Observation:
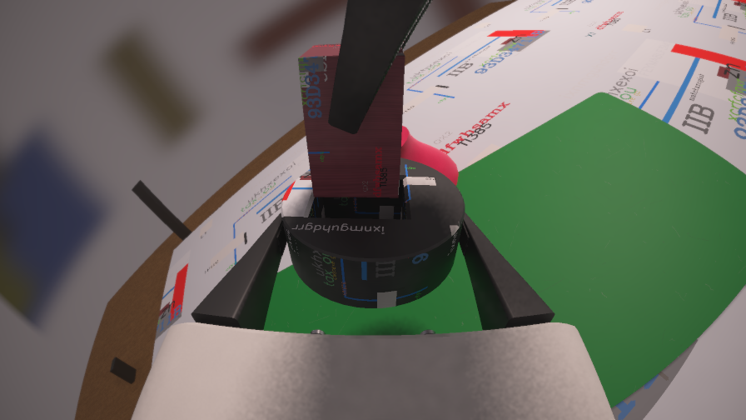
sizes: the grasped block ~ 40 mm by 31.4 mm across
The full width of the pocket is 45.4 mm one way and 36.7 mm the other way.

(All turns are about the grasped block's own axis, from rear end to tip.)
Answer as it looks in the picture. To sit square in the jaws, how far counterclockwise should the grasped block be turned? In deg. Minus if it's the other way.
-10.1
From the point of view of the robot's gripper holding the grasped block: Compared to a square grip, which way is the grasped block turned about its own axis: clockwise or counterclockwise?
counterclockwise
